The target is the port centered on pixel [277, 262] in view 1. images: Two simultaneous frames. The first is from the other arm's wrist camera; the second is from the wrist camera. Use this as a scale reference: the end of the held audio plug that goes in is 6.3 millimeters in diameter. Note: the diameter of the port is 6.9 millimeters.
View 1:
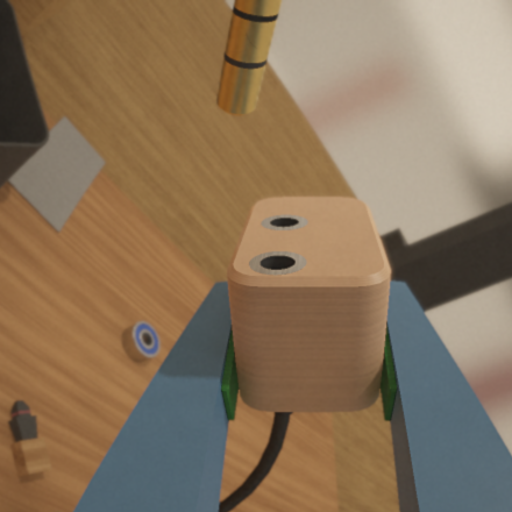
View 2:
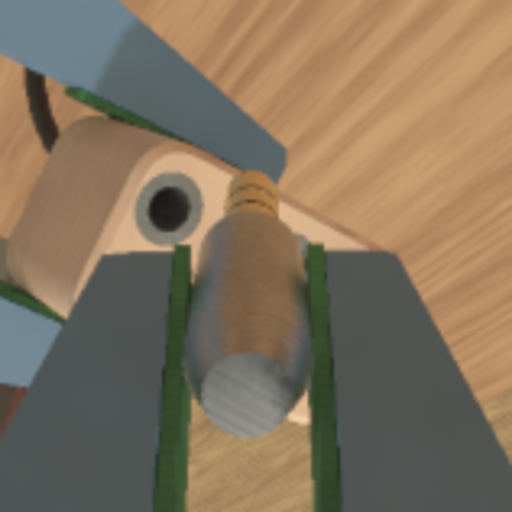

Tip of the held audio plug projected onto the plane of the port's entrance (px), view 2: (147, 156)
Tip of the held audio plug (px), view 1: (235, 107)
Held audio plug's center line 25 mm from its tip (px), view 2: (250, 248)
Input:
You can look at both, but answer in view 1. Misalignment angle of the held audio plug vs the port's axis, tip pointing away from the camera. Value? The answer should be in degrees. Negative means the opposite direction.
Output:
27.4
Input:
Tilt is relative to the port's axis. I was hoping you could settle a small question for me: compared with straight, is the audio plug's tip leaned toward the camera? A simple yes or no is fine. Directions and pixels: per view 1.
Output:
No
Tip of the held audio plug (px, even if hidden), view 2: (251, 194)
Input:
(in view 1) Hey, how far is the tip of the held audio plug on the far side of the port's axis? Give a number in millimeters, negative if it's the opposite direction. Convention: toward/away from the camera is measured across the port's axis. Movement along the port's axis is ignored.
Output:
-6.3
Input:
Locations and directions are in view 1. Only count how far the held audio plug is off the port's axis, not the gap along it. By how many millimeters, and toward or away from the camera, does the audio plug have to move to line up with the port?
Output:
6.3 mm away from the camera.
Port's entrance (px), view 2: (169, 209)
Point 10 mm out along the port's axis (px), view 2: (201, 223)
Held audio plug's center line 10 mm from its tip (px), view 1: (246, 52)
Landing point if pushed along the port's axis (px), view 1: (245, 278)
